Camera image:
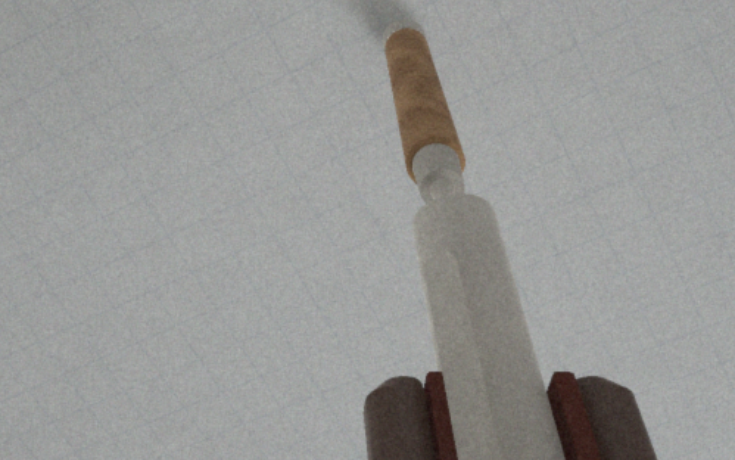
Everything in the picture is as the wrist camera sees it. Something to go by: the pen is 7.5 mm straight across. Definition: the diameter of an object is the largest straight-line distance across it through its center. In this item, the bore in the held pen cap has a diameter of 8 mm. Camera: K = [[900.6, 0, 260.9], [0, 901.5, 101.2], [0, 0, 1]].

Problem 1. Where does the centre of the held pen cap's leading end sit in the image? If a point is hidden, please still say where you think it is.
(454, 221)
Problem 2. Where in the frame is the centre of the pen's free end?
(446, 207)
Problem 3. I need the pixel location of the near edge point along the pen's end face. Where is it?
(444, 200)
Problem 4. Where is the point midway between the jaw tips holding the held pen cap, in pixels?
(493, 391)
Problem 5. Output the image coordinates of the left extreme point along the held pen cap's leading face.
(412, 230)
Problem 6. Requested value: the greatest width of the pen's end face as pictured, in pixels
16
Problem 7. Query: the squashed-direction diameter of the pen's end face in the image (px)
14
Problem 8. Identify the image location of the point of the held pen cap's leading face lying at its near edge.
(446, 193)
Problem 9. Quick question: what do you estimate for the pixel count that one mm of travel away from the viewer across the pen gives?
6.1
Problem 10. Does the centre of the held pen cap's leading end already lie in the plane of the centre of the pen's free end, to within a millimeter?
No
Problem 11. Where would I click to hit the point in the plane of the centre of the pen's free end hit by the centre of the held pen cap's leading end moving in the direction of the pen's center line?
(447, 195)
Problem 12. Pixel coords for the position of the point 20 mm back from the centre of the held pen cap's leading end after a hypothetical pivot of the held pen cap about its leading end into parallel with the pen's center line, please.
(476, 306)
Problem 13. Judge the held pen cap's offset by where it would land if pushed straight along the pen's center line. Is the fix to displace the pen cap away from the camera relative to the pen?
Yes
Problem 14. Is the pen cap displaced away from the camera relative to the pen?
No
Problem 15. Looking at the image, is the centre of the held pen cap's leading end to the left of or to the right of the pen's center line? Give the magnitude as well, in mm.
0.5 mm right
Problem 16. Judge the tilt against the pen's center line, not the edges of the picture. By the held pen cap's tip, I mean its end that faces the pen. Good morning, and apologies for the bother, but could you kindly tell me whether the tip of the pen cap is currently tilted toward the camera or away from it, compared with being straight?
Toward
